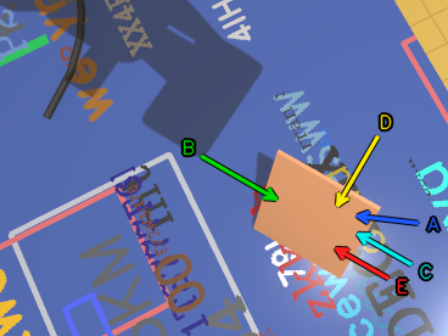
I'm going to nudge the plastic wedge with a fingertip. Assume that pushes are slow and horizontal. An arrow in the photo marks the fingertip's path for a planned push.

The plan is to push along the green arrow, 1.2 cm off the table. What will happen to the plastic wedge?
It slides along with almost no turn.
